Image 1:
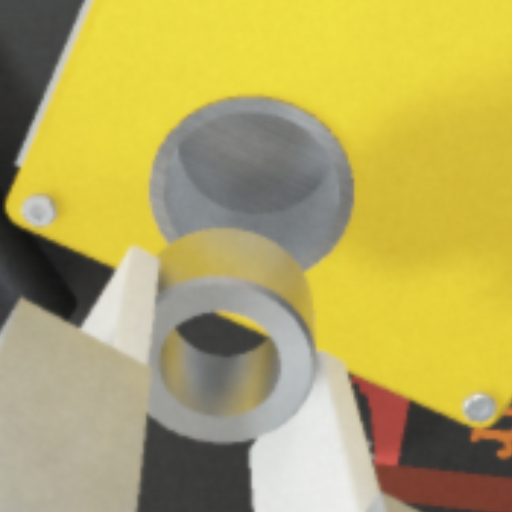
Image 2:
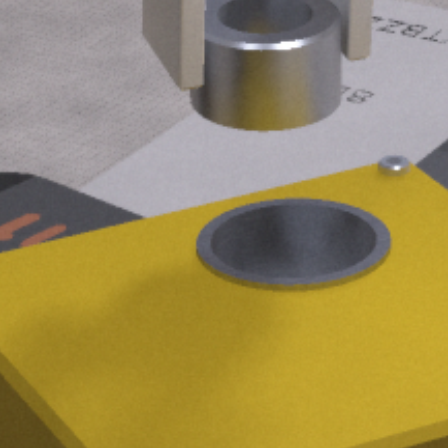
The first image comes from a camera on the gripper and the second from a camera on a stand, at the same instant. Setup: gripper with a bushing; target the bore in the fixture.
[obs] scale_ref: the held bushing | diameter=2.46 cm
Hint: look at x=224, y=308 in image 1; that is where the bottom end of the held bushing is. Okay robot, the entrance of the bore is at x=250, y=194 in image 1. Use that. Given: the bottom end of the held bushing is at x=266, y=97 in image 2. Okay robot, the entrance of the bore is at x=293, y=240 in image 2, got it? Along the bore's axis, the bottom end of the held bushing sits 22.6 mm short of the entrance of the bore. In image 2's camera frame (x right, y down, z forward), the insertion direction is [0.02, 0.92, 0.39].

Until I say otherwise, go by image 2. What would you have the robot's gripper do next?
Swing the bushing's rear end 2.3 deg away from the viewer, pivoting on its leading end. Move the bushing 3.9 mm to the right and 6.5 mm toward the viewer. Then slide it straight in.
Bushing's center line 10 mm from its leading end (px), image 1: x=221, y=345
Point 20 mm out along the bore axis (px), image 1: x=245, y=255
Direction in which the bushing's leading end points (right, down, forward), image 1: [0.06, -0.39, 0.92]
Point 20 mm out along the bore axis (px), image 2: x=290, y=128
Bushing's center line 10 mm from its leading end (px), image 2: x=265, y=41
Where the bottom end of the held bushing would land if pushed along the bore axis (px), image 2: x=269, y=223
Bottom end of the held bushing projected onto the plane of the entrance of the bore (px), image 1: x=233, y=234
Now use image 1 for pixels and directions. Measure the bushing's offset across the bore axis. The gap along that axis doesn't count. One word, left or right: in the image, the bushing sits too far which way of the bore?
left
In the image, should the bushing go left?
No
